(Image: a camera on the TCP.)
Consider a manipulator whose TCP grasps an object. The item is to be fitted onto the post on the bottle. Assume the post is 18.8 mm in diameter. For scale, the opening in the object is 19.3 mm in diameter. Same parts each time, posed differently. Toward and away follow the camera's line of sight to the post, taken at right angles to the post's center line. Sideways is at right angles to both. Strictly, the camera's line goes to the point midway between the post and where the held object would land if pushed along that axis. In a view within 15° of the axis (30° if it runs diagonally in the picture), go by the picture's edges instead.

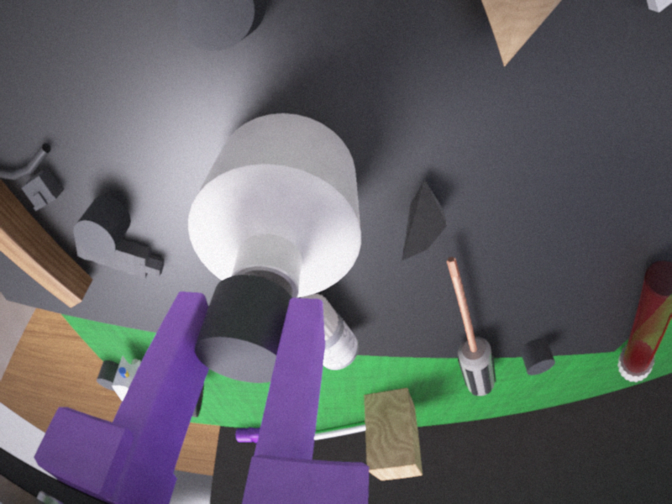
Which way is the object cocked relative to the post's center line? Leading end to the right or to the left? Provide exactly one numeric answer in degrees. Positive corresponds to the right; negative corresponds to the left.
+4
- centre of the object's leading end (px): (254, 302)
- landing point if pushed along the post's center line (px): (256, 292)

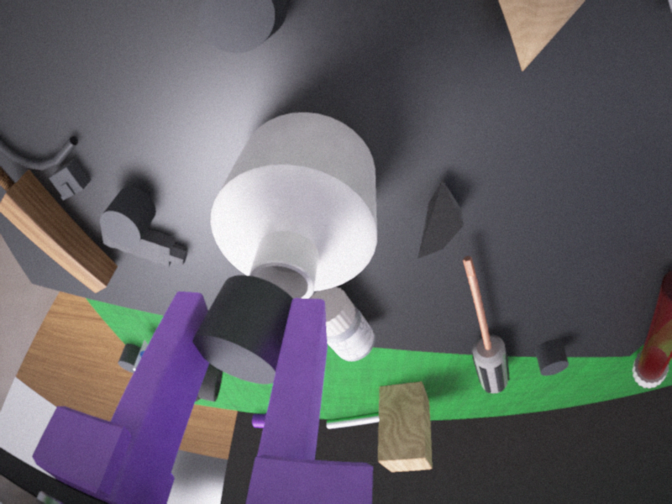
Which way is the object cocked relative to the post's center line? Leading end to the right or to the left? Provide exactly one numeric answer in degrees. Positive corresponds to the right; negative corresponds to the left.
+10
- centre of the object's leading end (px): (261, 302)
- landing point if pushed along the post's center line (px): (267, 277)

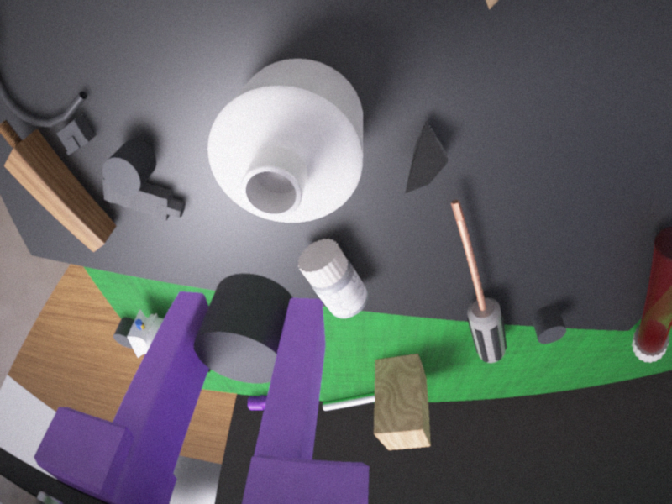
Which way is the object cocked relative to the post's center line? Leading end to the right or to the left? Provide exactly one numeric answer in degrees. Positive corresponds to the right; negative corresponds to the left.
+2
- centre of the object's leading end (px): (255, 302)
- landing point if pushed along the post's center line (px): (275, 230)

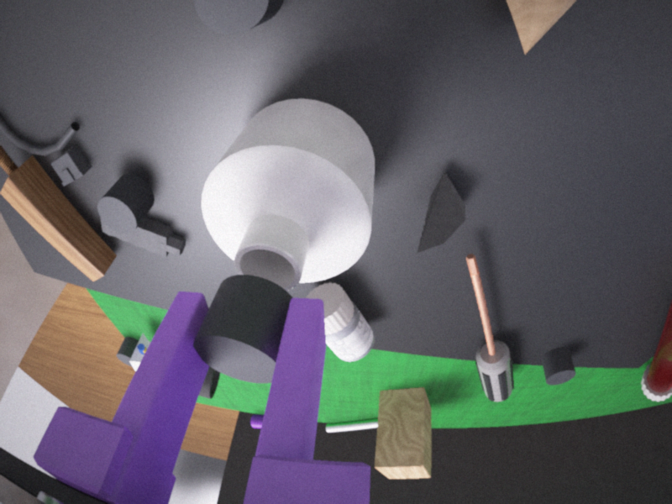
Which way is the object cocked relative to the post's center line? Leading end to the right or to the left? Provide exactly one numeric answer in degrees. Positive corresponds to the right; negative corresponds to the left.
+3
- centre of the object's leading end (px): (258, 302)
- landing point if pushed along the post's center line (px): (265, 279)

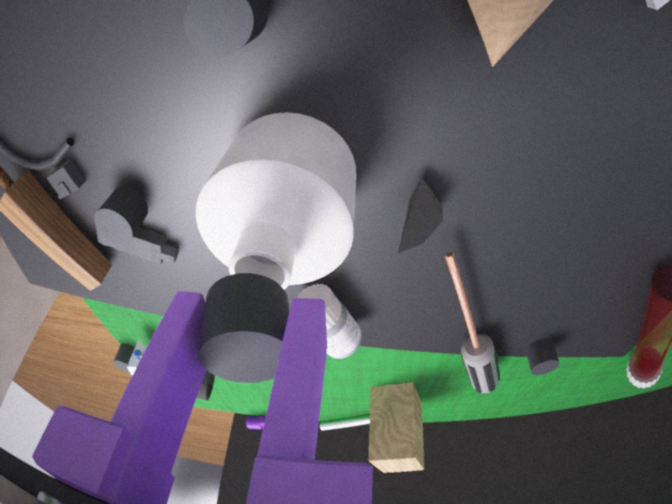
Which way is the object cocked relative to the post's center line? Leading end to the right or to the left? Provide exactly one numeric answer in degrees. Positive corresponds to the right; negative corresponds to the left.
-10
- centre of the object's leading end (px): (247, 302)
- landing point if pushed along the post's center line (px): (257, 268)
